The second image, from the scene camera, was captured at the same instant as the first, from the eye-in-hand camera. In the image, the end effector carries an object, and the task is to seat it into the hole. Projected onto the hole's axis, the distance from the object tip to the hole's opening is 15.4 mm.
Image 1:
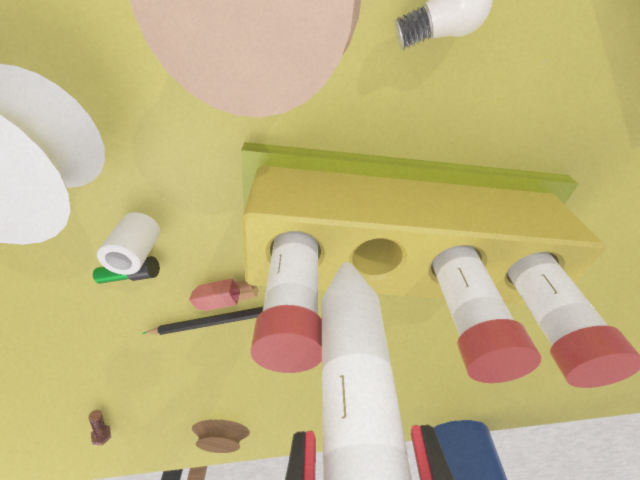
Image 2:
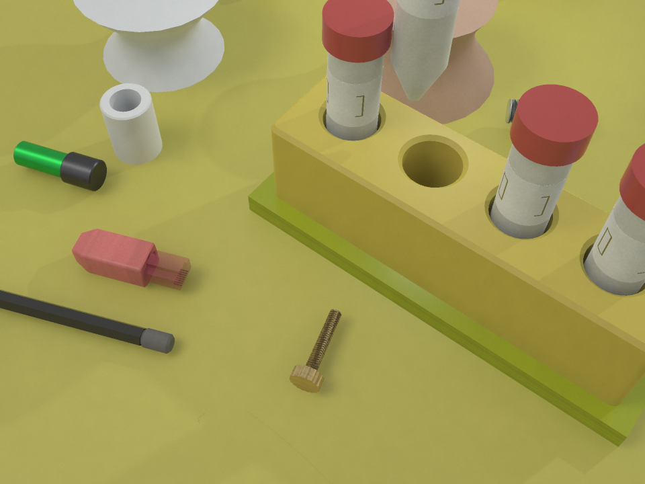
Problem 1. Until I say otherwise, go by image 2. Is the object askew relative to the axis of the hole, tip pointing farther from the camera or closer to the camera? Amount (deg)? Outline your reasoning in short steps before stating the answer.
If it were straight, the object would be seen about 46° from end-on
It's seen about 46° from end-on
Its rear end leans 46 - 46 = 0°
=> 0°

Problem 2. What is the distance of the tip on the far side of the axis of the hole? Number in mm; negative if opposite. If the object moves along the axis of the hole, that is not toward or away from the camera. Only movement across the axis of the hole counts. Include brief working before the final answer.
Image 2: tip at [413, 96], hole at [433, 160]
Image 1: tip at [346, 267], hole at [377, 260]
Let g be the gap along the axis, d the offset away from image 2's camera, and s the offset to the right in image 2
s ≈ -10.9 mm
In image 2 it looks 21.7 mm out along the axis: 0.66 g + 0.75 d + 0.02 s = 21.7
In image 1 it looks 0.3 mm out along the axis: 0.7 g - 0.71 d - 0.07 s = 0.3
Solving: g = 15.3 mm, d = 15.7 mm
=> 15.7

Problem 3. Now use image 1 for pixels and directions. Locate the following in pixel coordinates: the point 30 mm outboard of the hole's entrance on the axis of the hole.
[388, 314]

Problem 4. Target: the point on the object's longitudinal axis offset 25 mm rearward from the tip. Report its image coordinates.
[351, 320]

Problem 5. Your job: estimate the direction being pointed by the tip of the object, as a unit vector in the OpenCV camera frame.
[0.00, -0.64, 0.77]

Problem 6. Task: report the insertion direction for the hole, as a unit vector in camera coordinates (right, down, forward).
[0.00, -0.64, 0.77]

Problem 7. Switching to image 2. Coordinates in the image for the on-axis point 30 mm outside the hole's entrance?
[444, 102]

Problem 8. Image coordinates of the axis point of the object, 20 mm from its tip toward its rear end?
[420, 54]

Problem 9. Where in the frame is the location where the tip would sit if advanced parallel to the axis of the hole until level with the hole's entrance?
[409, 125]

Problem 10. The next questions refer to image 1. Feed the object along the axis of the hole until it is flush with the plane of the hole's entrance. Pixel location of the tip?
[344, 241]
